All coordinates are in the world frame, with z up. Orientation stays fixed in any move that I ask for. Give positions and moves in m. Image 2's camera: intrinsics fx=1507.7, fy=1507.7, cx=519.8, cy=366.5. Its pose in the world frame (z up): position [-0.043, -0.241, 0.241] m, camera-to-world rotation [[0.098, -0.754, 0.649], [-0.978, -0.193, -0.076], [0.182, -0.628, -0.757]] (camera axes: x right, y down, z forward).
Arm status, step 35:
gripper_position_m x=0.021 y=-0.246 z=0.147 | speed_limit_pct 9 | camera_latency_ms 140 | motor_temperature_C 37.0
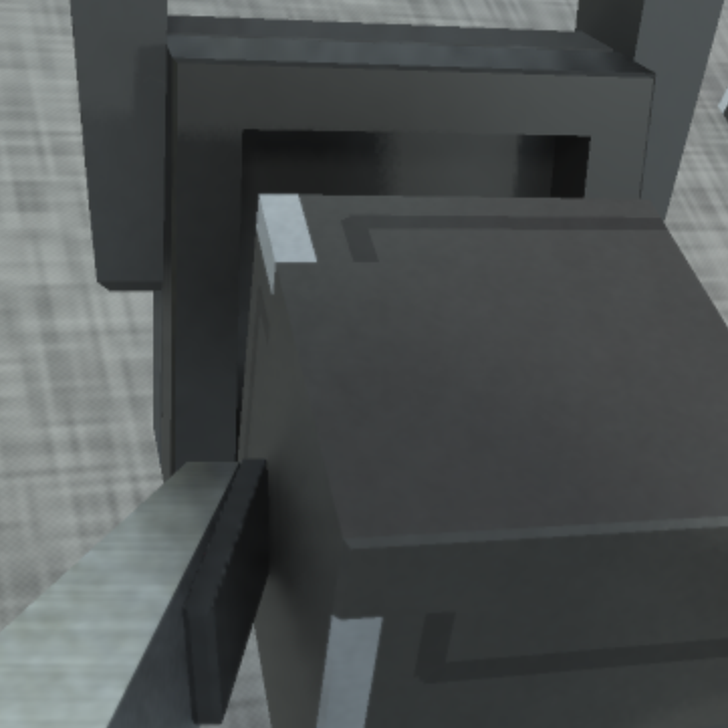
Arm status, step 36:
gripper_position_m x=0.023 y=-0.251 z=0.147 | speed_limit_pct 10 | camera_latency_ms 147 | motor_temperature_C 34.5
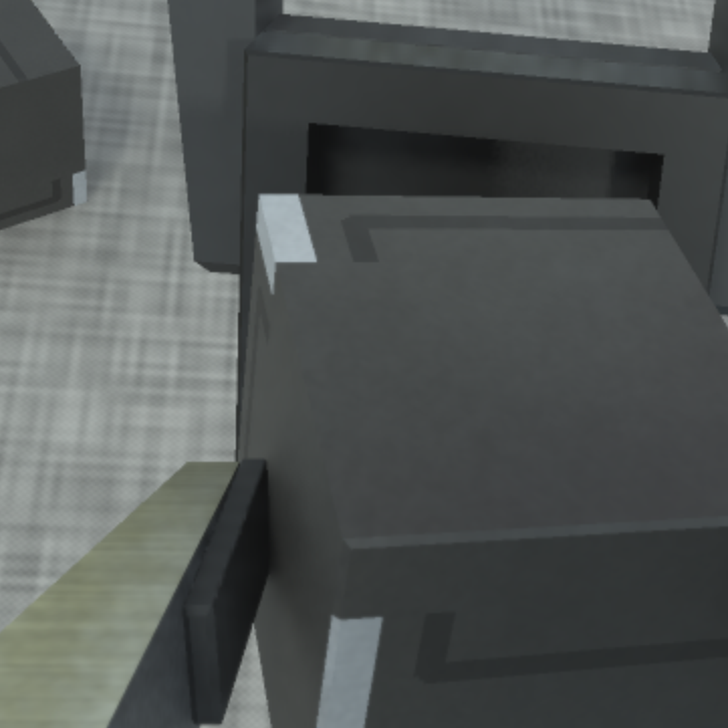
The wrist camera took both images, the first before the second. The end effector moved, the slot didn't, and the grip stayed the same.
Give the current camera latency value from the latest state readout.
147 ms
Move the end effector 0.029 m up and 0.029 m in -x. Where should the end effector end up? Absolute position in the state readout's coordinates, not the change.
x=-0.006 y=-0.251 z=0.176
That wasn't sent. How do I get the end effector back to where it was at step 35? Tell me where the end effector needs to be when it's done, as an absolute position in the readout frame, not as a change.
x=0.021 y=-0.246 z=0.147
